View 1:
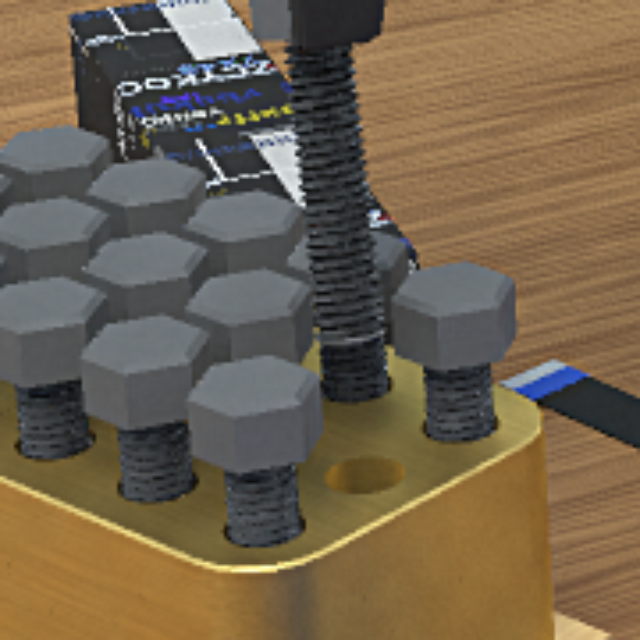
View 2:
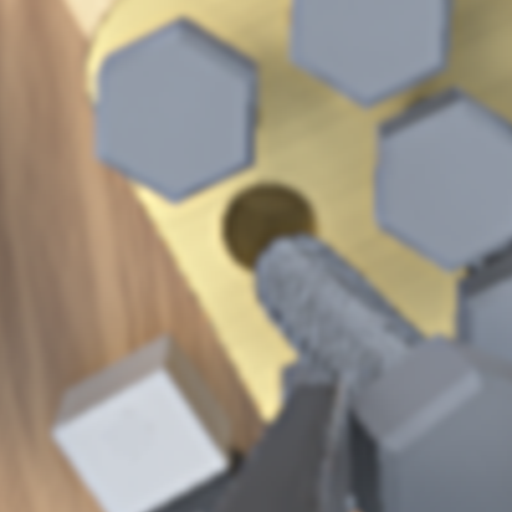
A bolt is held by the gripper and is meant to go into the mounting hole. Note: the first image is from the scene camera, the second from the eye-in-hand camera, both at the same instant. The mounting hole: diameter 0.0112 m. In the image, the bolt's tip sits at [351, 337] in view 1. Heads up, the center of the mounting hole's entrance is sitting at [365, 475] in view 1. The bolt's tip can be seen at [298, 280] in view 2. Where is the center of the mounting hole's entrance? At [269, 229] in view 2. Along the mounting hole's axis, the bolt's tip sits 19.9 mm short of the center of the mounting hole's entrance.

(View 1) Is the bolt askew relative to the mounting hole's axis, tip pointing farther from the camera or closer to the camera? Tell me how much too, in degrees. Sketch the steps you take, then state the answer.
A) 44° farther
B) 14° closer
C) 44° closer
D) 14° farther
If it were straight, the bolt would be seen about 65° from end-on
It's seen about 79° from end-on
Its tail end leans 79 - 65 = 14° farther from the camera, so its tip points closer to the camera
Answer: B

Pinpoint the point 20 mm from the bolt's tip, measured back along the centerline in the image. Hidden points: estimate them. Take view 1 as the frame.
[335, 196]

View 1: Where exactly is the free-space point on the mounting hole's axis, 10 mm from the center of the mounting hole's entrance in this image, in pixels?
[361, 411]

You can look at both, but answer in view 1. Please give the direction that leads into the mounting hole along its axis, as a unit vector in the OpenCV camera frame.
[-0.01, 0.94, 0.35]

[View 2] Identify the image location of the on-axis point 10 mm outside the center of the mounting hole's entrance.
[268, 252]

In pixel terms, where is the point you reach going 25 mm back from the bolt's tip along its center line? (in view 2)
[373, 362]

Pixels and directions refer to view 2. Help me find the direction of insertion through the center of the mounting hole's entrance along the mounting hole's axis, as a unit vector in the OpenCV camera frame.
[-0.10, -0.29, 0.95]

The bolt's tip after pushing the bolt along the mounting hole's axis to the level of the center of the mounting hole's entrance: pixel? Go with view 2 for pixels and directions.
[297, 231]

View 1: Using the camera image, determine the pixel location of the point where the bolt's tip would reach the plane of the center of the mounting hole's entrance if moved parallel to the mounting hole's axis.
[360, 465]

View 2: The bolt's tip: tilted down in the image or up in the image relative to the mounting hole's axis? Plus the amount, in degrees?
2° up

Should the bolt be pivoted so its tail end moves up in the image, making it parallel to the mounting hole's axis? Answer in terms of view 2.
Yes
